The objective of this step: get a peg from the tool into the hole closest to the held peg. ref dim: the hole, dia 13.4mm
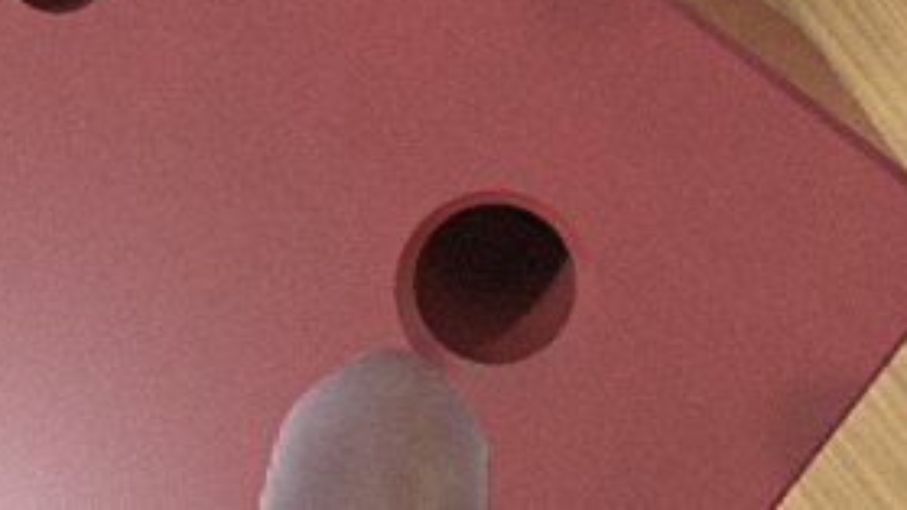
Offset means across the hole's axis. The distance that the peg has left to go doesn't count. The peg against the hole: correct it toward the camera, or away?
away
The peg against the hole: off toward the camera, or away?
toward the camera
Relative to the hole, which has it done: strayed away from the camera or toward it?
toward
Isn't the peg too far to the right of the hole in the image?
No
